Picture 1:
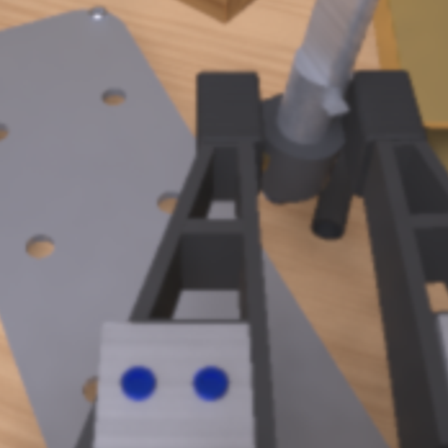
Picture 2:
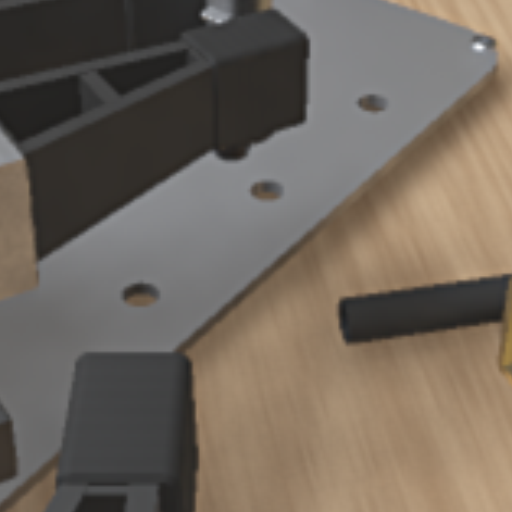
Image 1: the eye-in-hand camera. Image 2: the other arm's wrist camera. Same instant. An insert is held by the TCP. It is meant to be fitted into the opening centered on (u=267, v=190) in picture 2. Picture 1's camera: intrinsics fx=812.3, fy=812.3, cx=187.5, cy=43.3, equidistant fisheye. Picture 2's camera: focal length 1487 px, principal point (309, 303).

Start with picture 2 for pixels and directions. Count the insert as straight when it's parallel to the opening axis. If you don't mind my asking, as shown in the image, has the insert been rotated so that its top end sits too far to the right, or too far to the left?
Its top end sits 3° too far to the right.
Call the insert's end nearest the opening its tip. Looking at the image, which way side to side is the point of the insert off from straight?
Left
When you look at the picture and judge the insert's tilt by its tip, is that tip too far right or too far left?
The tip is too far left.
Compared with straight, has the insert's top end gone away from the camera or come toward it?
Toward
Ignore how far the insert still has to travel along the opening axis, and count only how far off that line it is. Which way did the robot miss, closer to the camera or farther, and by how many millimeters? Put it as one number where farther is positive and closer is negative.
-27.0 mm
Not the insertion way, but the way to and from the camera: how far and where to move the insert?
27.0 mm farther from the camera
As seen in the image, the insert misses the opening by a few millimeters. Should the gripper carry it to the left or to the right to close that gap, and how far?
To the right, 6.1 mm
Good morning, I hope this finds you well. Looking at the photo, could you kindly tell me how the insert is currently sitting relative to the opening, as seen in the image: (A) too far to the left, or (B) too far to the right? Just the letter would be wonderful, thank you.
A
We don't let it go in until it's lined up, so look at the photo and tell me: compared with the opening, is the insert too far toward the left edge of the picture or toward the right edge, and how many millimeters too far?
Toward the left edge, 6.1 mm
